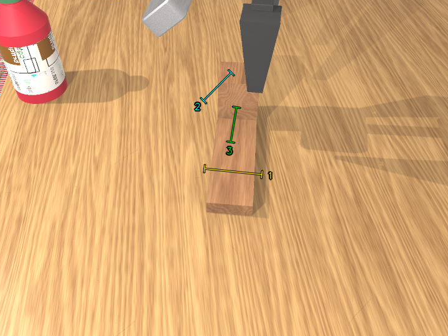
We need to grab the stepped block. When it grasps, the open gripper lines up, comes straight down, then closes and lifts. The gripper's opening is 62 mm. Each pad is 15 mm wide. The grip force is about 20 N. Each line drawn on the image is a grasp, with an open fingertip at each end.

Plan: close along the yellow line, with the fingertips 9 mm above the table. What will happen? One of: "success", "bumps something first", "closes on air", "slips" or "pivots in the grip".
success
